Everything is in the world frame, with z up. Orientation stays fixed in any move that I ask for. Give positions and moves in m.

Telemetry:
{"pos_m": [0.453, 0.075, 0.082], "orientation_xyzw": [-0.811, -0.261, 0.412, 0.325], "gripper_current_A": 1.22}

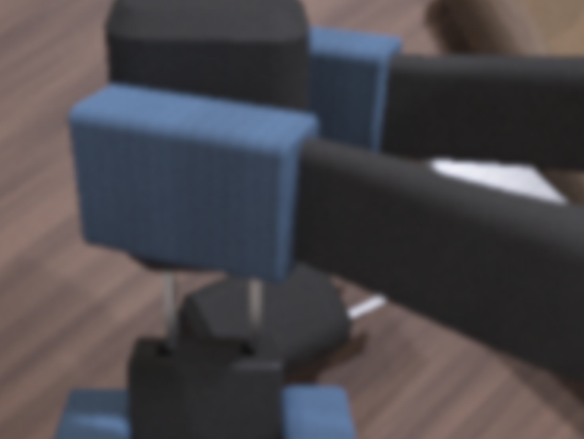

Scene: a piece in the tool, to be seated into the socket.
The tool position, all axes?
[0.453, 0.075, 0.082]
